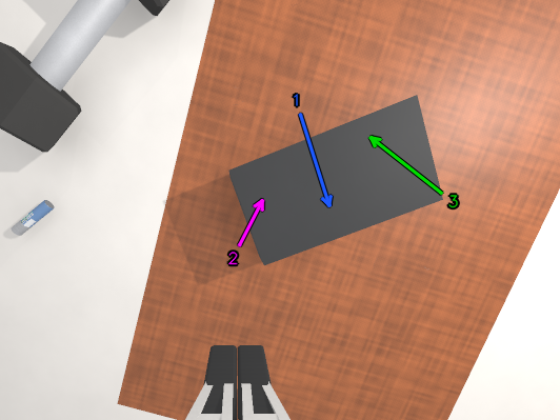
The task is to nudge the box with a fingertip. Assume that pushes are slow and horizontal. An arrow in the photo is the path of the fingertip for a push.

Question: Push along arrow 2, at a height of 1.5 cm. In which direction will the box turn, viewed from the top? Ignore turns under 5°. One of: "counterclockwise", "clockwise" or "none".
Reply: clockwise
